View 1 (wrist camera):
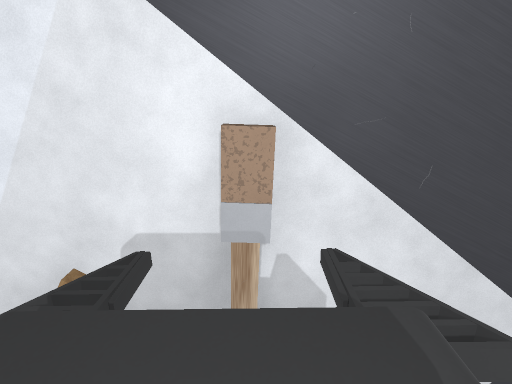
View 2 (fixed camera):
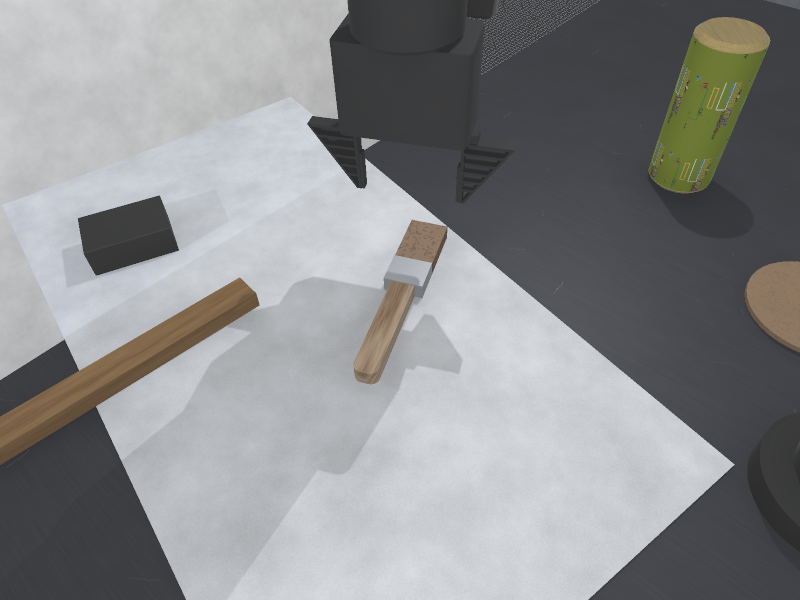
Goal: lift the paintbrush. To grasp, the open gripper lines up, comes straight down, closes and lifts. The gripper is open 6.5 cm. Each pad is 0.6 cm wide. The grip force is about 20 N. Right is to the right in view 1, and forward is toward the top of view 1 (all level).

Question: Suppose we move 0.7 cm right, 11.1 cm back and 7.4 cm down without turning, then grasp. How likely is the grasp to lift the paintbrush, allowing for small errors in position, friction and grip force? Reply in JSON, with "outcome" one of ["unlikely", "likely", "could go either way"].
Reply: {"outcome": "could go either way"}
